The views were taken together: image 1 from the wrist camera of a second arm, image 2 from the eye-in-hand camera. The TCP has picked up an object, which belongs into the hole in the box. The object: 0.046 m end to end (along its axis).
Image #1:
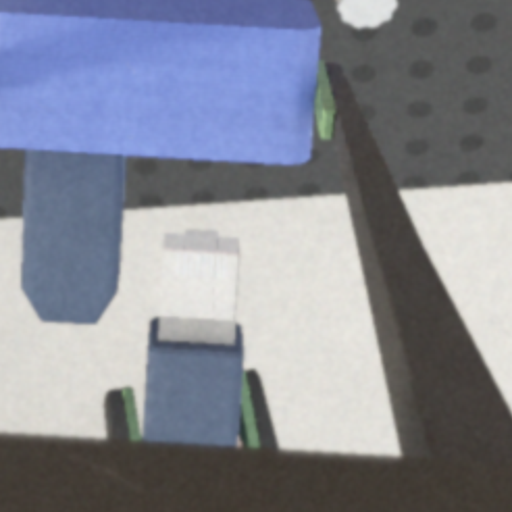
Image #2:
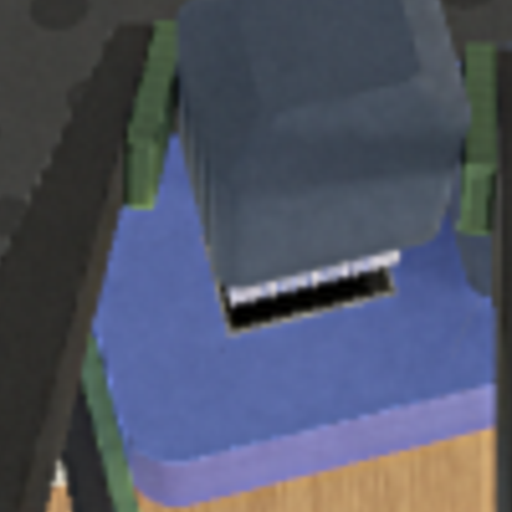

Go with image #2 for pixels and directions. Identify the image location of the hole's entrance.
[299, 265]

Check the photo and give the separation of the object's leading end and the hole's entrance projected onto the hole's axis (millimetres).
16.8 mm

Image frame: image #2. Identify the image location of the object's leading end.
[302, 238]

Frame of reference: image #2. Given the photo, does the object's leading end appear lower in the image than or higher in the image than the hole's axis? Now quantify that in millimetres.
lower, 2.1 mm

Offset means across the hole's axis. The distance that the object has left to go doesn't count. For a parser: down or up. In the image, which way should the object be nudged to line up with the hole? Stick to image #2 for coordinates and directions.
up

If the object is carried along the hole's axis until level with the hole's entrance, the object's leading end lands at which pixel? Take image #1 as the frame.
[208, 137]

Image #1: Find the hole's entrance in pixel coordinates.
[203, 133]

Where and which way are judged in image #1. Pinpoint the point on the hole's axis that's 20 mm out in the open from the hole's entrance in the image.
[195, 257]

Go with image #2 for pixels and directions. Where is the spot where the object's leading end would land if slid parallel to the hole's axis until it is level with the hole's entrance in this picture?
[295, 293]

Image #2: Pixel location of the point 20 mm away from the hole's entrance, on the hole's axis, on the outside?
[308, 196]

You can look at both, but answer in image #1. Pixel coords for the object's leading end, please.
[201, 242]
